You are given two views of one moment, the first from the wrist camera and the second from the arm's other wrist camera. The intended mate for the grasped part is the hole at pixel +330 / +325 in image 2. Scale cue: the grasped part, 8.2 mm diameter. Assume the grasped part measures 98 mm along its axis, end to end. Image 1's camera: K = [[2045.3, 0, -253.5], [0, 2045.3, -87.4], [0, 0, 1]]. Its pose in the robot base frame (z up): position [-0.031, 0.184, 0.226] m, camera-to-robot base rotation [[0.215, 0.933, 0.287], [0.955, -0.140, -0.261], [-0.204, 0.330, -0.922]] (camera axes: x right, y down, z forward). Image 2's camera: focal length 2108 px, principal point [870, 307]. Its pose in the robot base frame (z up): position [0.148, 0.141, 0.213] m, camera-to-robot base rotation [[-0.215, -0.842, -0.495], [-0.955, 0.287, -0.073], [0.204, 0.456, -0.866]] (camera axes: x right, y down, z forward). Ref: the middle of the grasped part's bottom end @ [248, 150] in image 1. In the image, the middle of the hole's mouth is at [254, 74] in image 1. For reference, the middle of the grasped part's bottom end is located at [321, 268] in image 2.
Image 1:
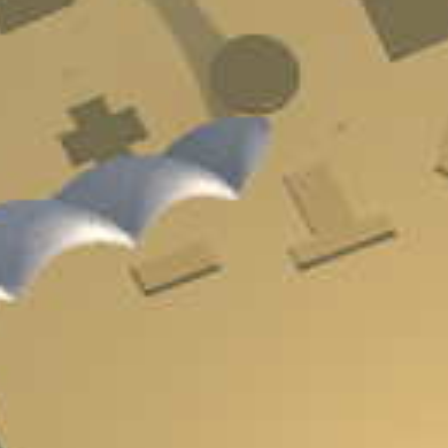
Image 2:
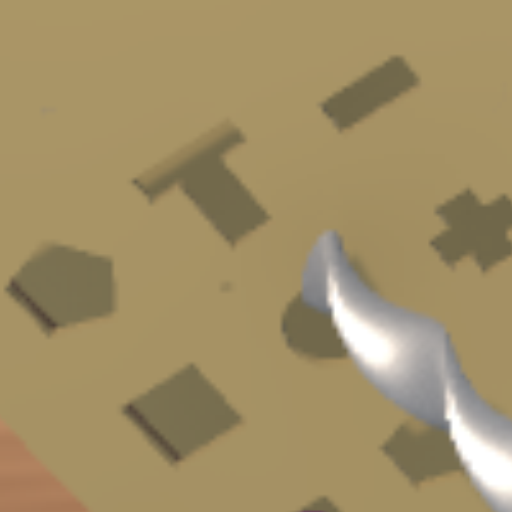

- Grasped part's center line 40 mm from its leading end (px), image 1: [43, 235]
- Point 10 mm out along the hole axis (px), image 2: [328, 375]
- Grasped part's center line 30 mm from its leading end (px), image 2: [490, 437]
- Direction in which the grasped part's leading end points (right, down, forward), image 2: [-0.64, -0.49, 0.59]
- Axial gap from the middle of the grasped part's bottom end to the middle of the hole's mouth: 2.5 mm
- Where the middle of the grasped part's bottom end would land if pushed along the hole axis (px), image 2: [321, 256]
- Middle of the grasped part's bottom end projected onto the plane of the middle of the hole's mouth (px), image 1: [248, 140]
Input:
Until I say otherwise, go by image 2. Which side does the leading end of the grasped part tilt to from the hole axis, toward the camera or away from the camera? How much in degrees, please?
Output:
Toward, 6°
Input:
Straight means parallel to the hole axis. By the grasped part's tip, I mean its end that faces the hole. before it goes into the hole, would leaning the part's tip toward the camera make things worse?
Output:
yes
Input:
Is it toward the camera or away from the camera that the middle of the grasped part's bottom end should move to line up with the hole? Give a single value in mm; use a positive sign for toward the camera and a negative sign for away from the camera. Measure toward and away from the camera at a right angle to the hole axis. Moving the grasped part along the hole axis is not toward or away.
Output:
-7.4
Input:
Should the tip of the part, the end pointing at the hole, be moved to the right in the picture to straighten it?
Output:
Yes
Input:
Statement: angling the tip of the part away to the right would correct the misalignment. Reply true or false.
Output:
true
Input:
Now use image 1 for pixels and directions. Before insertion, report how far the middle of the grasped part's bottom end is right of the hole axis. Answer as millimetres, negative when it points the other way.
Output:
-1.0
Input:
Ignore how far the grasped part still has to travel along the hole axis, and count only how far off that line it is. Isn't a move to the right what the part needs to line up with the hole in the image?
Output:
Yes
